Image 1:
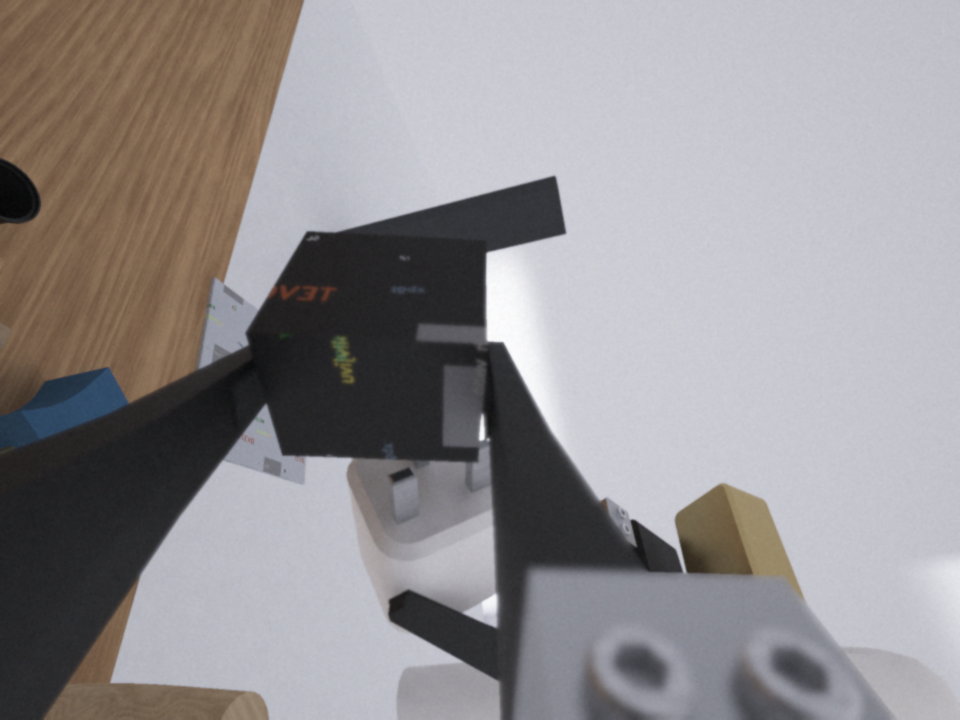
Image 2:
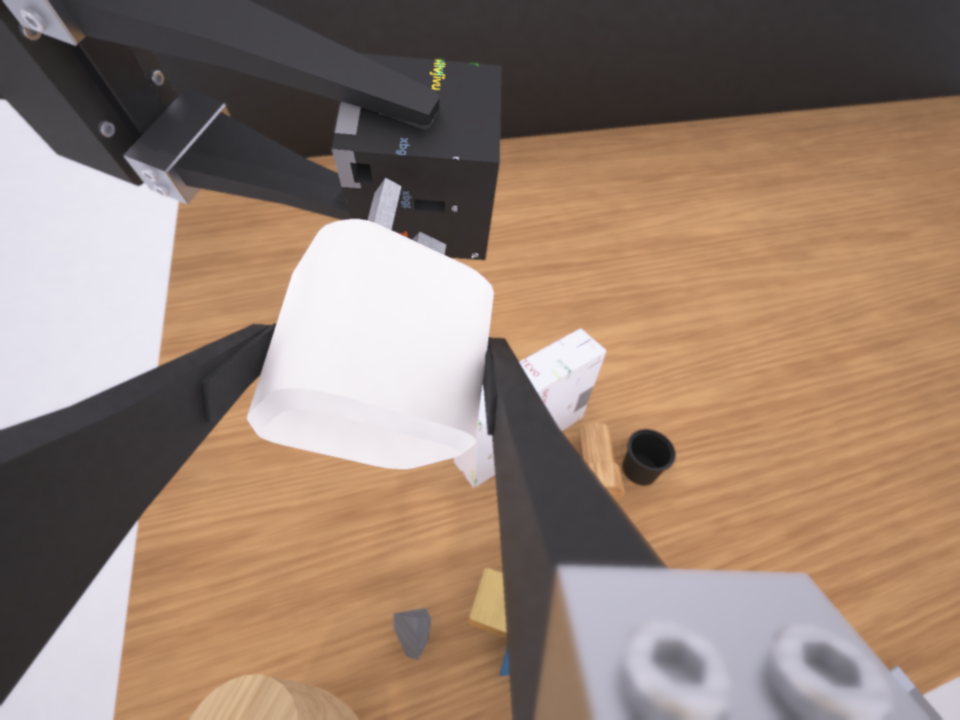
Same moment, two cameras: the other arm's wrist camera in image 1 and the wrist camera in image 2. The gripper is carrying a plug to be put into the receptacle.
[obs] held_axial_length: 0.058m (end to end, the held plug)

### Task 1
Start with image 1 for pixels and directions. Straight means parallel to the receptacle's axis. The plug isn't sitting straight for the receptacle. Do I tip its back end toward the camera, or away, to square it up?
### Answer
Away

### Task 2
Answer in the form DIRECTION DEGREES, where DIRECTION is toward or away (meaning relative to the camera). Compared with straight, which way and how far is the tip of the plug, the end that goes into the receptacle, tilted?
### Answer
away 5

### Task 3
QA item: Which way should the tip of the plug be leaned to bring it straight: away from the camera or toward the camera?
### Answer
The tip should be leaned 5° toward the camera.

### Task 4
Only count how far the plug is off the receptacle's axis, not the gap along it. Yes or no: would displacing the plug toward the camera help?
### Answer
Yes

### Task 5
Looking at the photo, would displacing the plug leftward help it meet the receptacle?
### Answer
Yes
